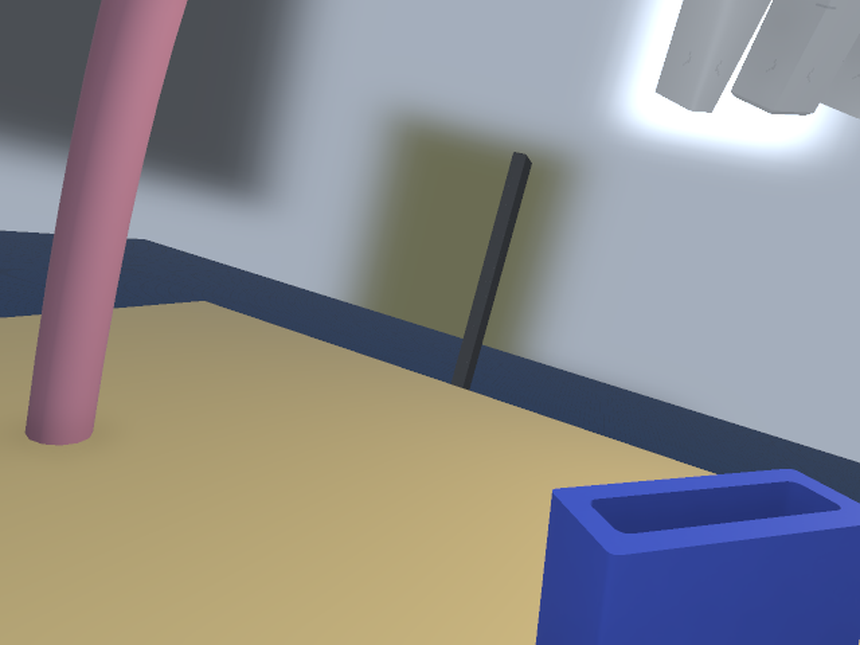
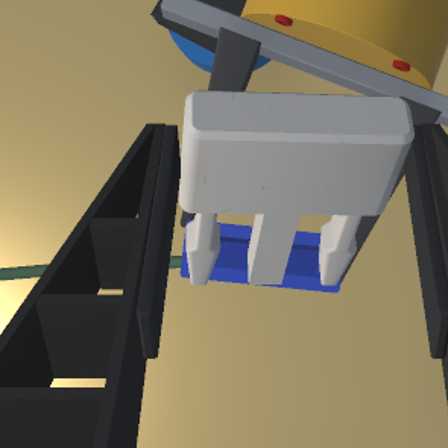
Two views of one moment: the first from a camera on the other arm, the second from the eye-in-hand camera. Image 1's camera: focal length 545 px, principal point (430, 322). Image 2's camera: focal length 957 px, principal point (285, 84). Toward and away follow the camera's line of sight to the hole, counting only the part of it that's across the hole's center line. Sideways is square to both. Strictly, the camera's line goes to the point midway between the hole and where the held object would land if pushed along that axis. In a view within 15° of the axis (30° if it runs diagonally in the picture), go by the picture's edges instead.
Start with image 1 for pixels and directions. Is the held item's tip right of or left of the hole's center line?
left
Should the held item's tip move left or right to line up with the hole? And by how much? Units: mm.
right, 1.8 mm
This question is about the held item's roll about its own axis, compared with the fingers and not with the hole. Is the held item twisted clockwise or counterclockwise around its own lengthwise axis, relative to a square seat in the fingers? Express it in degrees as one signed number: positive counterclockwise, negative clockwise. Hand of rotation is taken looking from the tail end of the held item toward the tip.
4
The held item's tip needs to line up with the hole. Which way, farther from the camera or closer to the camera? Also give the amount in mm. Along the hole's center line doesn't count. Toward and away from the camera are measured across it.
closer, 4.0 mm
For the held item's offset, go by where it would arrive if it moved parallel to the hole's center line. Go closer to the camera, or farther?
Closer.
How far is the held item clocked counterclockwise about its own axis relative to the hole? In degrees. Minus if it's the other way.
7
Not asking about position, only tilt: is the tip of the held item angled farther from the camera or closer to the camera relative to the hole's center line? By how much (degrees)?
farther, 21°
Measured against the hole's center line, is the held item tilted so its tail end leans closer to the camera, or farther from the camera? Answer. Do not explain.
closer
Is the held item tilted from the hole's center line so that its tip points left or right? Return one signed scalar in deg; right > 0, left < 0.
-18
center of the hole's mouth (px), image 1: (717, 504)
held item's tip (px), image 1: (769, 106)
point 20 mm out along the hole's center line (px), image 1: (743, 354)
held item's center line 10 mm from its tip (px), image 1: (818, 11)
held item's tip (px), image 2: (264, 270)
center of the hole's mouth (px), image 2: (262, 256)
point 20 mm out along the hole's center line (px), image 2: (266, 254)
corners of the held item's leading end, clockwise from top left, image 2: (190, 254), (334, 255), (337, 285), (190, 285)
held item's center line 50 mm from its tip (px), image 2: (299, 123)
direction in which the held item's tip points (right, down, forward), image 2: [-0.13, 0.62, 0.77]
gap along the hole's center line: 49.4 mm
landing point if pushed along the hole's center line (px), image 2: (254, 272)
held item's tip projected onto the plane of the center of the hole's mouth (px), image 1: (704, 488)
